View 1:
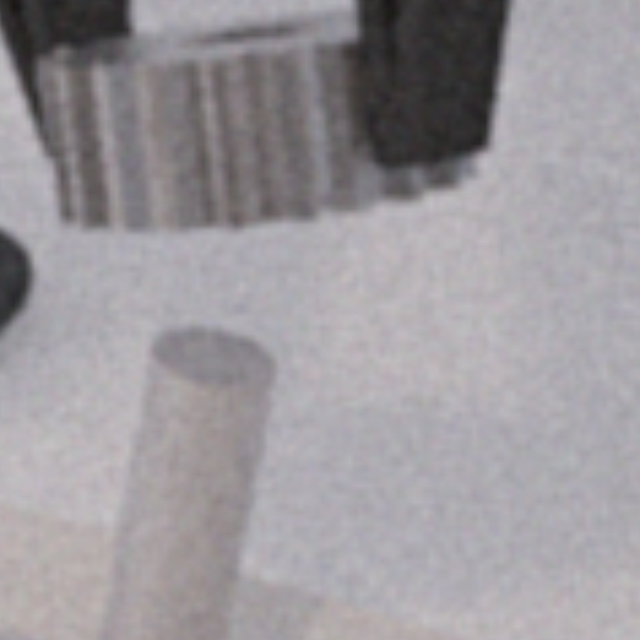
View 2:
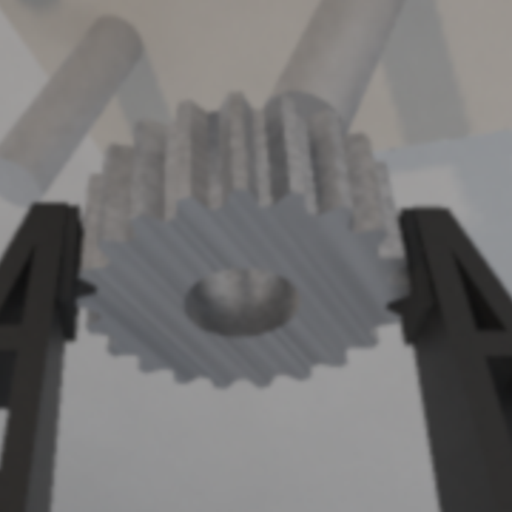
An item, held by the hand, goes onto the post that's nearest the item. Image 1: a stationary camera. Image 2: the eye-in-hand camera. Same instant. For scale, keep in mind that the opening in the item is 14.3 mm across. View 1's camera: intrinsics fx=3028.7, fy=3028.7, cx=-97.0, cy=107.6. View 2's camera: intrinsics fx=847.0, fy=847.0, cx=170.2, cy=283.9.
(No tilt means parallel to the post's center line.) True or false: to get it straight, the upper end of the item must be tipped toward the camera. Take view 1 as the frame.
True

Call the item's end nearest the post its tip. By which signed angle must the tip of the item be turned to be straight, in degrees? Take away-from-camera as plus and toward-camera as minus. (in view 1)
+15°

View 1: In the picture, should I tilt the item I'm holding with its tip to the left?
Yes

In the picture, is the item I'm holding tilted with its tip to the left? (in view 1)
No

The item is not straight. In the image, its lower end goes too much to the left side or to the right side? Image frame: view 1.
right

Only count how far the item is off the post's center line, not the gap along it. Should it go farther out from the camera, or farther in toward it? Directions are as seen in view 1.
Farther out from the camera, 2 mm.

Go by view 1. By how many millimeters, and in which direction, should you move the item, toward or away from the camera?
2 mm away from the camera

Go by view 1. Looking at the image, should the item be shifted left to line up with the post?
Yes

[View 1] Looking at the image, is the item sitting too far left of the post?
No

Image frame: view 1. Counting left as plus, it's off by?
-2 mm
